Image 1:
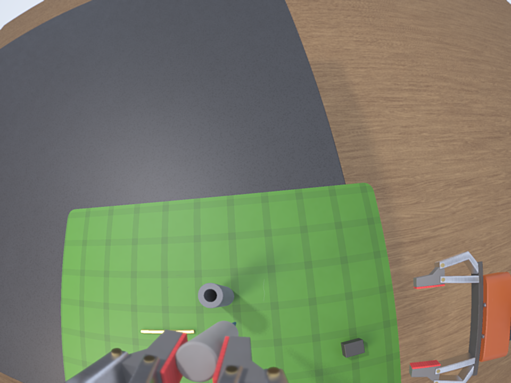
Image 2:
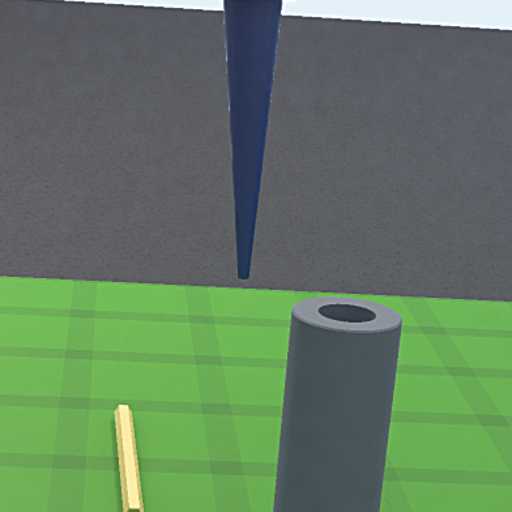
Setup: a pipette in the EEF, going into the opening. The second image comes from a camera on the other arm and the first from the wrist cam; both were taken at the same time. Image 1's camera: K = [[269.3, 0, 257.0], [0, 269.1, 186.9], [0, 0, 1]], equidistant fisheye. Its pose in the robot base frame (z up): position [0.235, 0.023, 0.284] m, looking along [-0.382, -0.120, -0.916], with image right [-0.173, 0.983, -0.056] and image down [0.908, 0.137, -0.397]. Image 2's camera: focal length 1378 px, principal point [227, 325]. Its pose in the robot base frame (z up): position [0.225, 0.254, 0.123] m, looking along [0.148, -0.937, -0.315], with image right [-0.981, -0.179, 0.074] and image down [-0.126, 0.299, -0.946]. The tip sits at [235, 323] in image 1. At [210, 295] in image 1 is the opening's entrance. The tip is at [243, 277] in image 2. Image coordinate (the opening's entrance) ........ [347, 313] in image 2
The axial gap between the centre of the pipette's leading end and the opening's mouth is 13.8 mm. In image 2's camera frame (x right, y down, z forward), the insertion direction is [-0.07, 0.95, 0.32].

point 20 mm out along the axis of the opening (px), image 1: [205, 295]
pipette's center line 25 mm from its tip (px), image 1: [231, 327]
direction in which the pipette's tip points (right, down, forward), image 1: [0.04, 0.36, 0.93]
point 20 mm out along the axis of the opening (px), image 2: [356, 224]
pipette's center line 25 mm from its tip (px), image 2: [247, 153]
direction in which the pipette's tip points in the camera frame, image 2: [-0.03, 0.94, 0.33]
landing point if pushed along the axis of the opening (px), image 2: [238, 343]
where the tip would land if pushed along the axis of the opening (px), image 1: [237, 321]
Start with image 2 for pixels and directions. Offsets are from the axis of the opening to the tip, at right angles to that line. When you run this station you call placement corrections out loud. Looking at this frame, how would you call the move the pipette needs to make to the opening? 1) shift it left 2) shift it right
2
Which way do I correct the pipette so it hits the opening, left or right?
right
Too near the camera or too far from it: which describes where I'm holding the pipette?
Too near the camera.
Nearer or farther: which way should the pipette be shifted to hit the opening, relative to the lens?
Farther
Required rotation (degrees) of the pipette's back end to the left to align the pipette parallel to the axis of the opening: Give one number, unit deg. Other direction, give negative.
-3
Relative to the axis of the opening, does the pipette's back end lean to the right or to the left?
left
